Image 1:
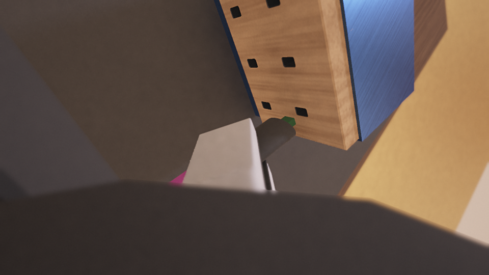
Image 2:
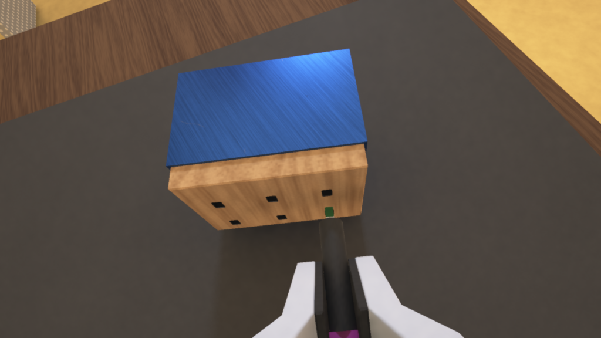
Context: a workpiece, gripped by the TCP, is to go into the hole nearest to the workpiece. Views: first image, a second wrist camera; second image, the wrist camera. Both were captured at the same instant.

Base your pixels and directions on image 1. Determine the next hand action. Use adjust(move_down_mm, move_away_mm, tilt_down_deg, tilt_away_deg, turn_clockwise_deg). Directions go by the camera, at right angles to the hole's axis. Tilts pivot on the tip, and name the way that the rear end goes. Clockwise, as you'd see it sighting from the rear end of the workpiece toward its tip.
adjust(0.0, 0.0, 0, 0, 0)
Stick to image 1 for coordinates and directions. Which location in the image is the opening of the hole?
[301, 111]
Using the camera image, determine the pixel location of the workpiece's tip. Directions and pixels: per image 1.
[290, 120]
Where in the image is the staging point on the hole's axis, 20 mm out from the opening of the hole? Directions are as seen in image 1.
[264, 139]
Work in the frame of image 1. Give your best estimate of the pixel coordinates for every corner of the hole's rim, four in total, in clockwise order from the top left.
[294, 107], [305, 109], [307, 116], [296, 114]
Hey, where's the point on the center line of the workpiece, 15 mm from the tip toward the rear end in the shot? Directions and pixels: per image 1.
[262, 141]
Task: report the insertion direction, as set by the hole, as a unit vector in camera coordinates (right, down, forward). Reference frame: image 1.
[0.74, -0.53, 0.40]
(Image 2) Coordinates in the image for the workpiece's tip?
[329, 209]
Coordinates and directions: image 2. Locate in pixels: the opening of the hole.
[327, 193]
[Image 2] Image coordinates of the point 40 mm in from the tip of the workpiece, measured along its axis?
[344, 336]
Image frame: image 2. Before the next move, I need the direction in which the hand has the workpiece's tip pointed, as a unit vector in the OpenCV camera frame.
[-0.07, -0.88, 0.46]
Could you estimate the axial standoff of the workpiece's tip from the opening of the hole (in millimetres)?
6 mm
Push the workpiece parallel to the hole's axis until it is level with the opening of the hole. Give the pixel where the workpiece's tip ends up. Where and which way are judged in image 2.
[327, 193]
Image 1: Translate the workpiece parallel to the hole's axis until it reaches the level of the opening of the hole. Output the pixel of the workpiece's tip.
[301, 111]
